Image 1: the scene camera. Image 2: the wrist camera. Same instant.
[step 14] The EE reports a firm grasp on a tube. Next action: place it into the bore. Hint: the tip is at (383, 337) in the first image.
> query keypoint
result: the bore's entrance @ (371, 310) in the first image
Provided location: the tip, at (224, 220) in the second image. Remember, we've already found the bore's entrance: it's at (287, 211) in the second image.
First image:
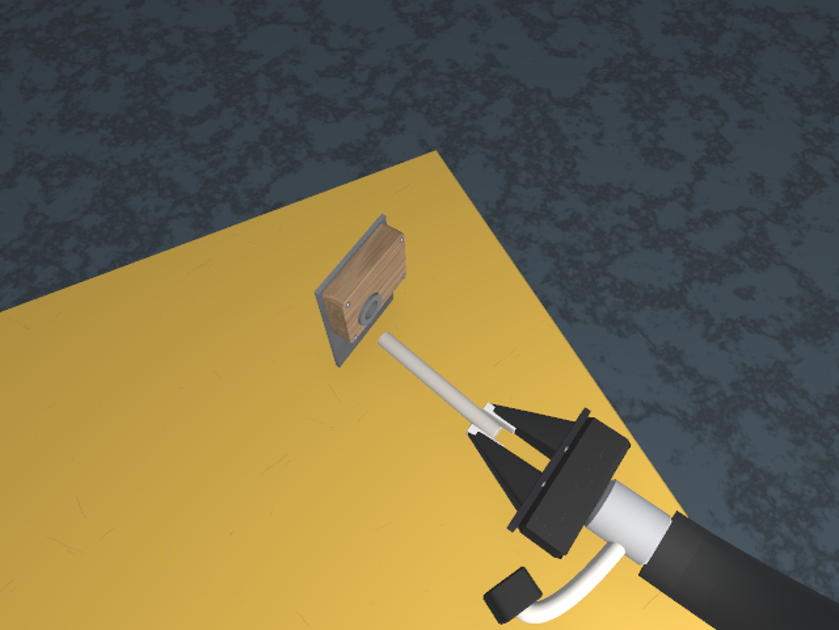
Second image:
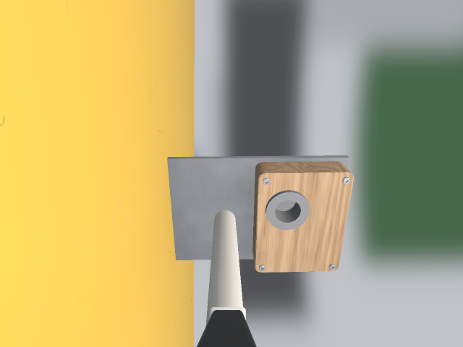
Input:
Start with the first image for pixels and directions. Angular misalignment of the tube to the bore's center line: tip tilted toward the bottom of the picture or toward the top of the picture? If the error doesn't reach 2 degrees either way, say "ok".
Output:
Up
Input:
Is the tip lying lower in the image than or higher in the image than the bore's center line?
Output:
Lower
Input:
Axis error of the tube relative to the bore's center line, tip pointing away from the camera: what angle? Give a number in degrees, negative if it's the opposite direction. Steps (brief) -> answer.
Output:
If it were straight, the tube would be seen about 72° from end-on
It's seen about 69° from end-on
Its back end leans 72 - 69 = 3° nearer to the camera, so its tip points further from the camera
So: 3
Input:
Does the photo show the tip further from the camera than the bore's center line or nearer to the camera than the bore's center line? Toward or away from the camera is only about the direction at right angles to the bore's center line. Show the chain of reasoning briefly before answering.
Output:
The first image: tip at (383, 337), bore at (371, 310)
The second image: tip at (224, 220), bore at (287, 211)
Let g be the gap along the axis, d the offset away from the first image's camera, and s the offset downward in the first image
s ≈ 15.3 mm
In the first image it looks 21.0 mm out along the axis: 0.94 g + 0.35 d - 0.01 s = 21.0
In the second image it looks -40.8 mm across the axis (right is positive): -1.0 d - 0.03 s = -40.8
Solving: g = 7.5 mm, d = 40.3 mm
So: Further
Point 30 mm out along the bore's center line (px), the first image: (401, 327)
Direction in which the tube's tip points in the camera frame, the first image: [-0.73, -0.59, 0.34]
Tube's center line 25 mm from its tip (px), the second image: (224, 236)
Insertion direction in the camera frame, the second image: [-0.02, -0.41, 0.91]
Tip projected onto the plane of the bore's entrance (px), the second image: (224, 214)
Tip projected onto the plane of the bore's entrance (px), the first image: (376, 333)
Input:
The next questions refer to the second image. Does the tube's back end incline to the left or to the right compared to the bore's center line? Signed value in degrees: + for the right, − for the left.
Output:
2
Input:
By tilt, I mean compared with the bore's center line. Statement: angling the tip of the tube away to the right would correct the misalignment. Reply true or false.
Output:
true
